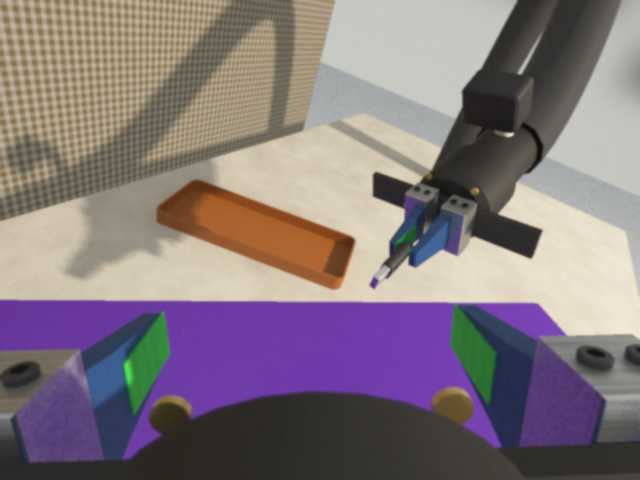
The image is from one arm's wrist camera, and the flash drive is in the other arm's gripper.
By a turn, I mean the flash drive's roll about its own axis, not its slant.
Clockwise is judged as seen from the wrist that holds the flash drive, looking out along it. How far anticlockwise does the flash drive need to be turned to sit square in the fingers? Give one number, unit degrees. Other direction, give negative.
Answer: -18.9
